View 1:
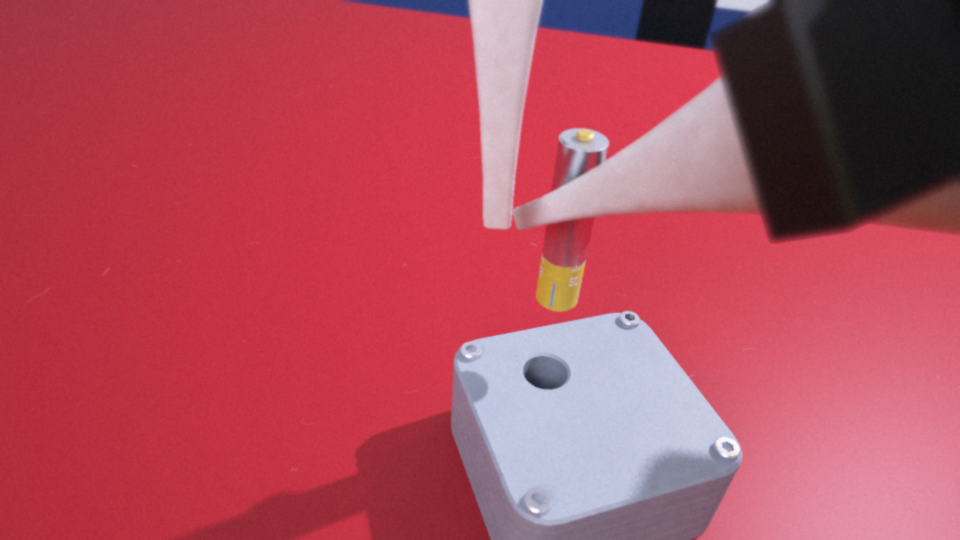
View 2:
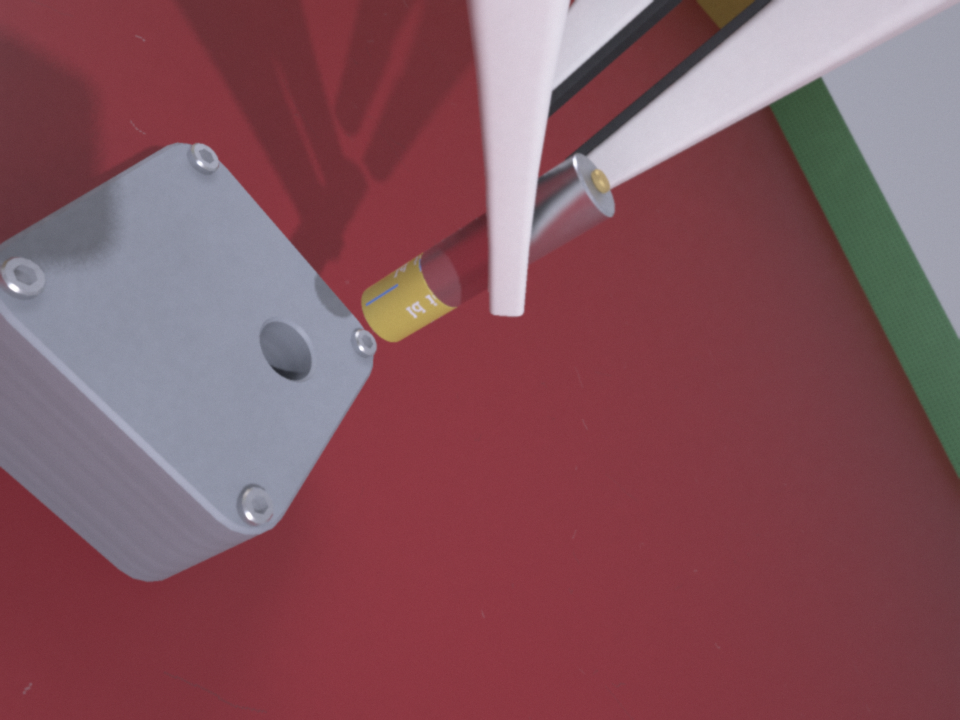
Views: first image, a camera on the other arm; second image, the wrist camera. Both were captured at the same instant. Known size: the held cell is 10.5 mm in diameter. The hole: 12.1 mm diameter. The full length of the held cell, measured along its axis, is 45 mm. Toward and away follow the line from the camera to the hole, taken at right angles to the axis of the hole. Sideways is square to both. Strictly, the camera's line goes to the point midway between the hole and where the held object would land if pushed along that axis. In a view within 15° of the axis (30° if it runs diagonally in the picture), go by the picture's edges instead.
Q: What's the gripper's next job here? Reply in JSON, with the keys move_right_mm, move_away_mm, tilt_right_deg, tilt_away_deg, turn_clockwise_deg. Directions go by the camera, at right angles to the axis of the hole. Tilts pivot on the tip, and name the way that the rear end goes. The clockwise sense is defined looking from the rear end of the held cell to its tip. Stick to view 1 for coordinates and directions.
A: {"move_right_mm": 0.4, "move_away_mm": -3.8, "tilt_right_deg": 0, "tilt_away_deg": 0, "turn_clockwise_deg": 0}
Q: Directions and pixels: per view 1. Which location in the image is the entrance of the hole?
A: (545,370)
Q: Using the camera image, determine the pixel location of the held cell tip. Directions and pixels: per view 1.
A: (556,298)
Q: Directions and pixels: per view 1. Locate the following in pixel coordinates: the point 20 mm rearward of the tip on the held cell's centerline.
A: (567,233)
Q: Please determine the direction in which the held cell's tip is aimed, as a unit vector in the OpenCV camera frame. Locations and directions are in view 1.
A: [-0.05, 0.79, 0.61]
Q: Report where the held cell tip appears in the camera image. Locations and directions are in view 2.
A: (382,315)
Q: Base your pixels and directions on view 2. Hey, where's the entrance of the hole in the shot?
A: (289,349)
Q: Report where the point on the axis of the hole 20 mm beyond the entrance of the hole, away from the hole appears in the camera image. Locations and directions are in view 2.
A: (363,301)
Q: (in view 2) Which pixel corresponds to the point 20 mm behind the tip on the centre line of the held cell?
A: (470,261)
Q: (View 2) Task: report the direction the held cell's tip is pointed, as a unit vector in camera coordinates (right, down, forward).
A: [-0.77, 0.41, 0.49]
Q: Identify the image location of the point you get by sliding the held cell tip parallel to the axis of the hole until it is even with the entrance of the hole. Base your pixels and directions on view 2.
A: (298,367)
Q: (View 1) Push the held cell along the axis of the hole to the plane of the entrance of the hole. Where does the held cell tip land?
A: (545,360)
